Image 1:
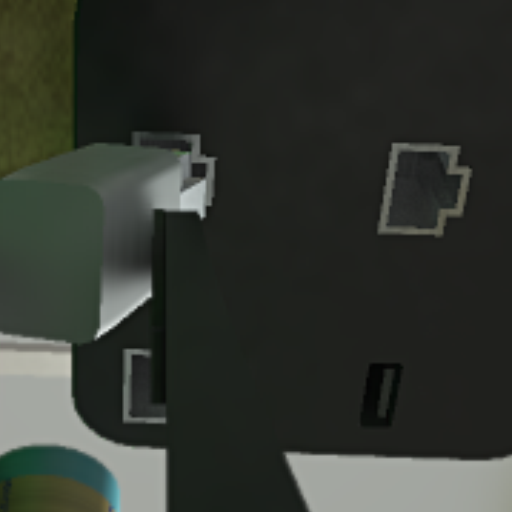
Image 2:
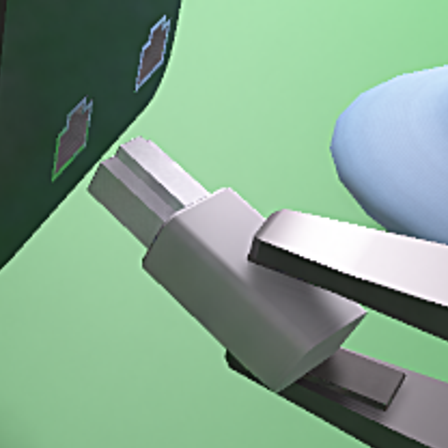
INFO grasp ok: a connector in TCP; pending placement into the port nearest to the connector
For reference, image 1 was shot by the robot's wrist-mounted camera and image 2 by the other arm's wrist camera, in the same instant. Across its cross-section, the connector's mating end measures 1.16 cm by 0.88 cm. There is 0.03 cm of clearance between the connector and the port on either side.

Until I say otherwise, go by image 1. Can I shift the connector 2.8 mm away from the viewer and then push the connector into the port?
No. Swing the connector's tail end 16° to the right and 20° away from the viewer, pivoting on its tip. Roll it 3° clockwise, as seen from its tail end. Then make that move, and slide it straight in.
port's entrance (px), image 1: (164, 179)
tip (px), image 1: (164, 193)
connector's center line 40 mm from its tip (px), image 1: (55, 255)
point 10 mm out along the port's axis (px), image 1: (164, 215)
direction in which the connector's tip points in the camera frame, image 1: [0.27, -0.20, 0.94]
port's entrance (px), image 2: (72, 140)
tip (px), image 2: (117, 164)
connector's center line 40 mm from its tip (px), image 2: (304, 337)
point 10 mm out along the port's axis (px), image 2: (129, 157)
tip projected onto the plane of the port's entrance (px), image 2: (65, 148)
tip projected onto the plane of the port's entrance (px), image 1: (164, 161)
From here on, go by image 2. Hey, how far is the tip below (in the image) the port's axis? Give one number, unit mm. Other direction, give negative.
1.5
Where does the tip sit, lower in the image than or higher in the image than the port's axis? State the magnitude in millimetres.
lower, 1.5 mm
